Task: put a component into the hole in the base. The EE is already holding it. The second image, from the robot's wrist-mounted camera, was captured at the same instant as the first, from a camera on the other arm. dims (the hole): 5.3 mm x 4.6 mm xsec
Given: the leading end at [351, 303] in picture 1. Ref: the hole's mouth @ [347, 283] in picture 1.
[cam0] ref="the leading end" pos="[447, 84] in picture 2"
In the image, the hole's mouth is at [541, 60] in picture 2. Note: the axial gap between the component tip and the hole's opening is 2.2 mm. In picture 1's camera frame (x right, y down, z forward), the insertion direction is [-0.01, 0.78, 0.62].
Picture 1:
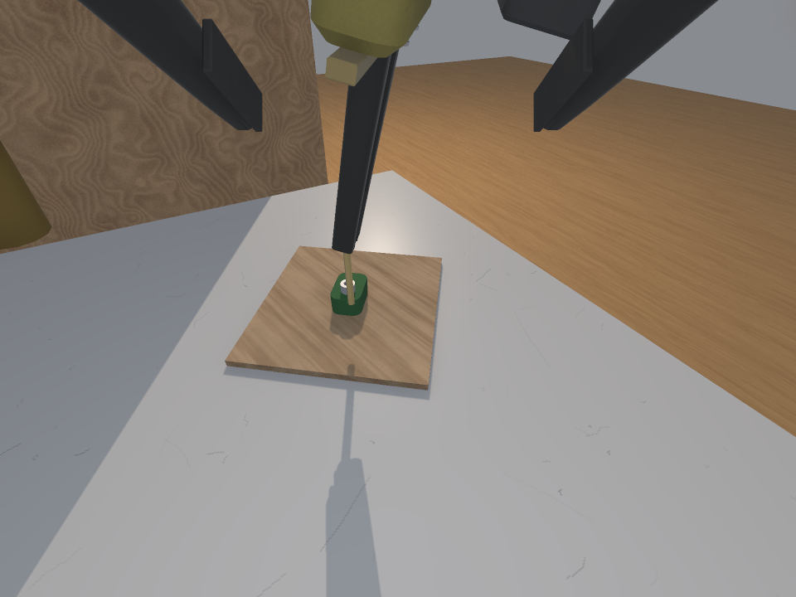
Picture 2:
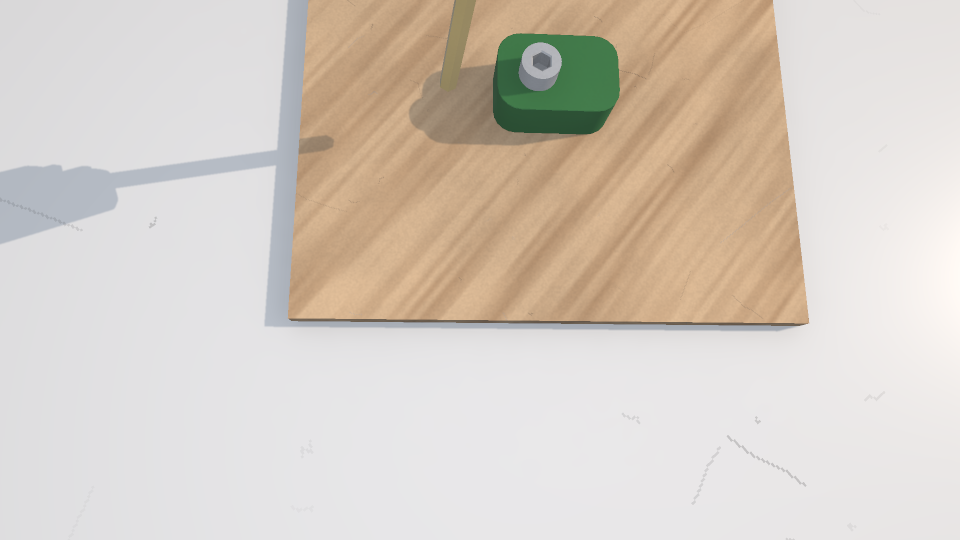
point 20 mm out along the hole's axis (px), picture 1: [345, 259]
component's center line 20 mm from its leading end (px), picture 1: [349, 277]
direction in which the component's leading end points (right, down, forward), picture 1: [0.01, 0.83, 0.55]
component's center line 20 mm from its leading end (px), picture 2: [457, 37]
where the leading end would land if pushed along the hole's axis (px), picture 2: [447, 88]
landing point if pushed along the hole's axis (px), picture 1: [351, 306]

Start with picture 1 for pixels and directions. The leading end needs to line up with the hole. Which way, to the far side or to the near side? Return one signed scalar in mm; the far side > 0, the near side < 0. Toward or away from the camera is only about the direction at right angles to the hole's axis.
26

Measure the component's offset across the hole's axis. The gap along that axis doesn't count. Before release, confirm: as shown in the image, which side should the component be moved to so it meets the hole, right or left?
Left

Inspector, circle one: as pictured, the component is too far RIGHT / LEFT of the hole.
Right

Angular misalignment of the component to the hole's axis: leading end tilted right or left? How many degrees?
right, 0.1 deg

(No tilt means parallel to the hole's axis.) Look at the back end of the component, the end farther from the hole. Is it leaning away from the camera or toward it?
Away

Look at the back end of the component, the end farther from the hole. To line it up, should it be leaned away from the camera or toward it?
Toward it

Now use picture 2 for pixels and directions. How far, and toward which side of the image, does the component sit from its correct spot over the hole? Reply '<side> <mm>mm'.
left 22mm
